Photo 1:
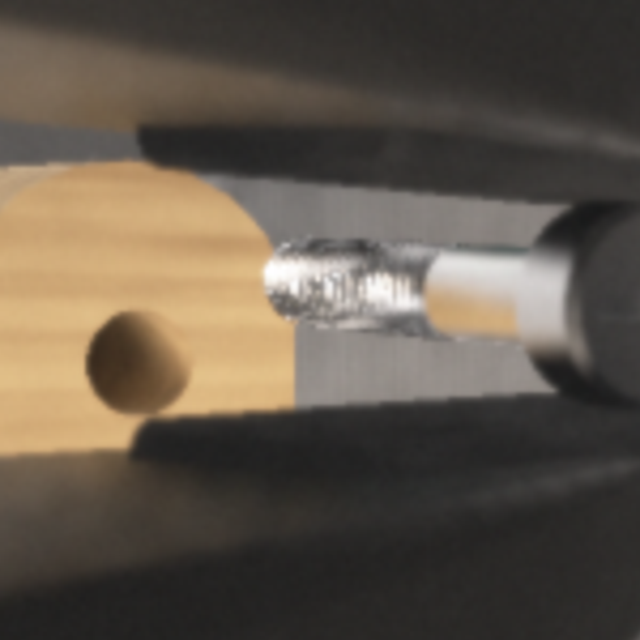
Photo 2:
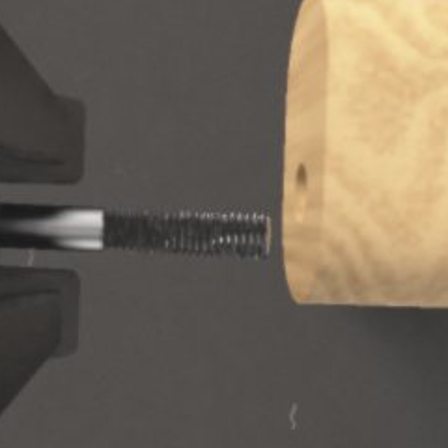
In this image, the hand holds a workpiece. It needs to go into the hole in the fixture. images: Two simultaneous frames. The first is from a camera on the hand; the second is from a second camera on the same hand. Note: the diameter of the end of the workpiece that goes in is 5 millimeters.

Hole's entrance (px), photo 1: (140, 362)
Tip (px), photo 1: (302, 281)
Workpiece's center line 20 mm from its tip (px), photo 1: (490, 294)
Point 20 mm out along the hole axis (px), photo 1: (307, 384)
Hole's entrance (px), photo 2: (300, 192)
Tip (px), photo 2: (266, 237)
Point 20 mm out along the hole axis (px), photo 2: (97, 184)
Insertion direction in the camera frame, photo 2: [1.00, 0.03, 0.06]
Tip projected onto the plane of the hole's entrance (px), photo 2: (282, 237)
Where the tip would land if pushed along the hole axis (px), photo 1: (289, 280)
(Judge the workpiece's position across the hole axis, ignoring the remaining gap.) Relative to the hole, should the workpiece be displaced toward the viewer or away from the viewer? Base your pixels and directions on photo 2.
Toward the viewer
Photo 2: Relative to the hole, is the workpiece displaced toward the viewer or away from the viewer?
Away from the viewer
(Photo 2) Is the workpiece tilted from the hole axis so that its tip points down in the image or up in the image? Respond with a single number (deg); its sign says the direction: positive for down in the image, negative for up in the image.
1
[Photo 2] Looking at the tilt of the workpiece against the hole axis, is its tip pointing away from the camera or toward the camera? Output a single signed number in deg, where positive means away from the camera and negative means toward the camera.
-1
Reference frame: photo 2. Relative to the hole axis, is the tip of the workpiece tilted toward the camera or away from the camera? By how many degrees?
1° toward
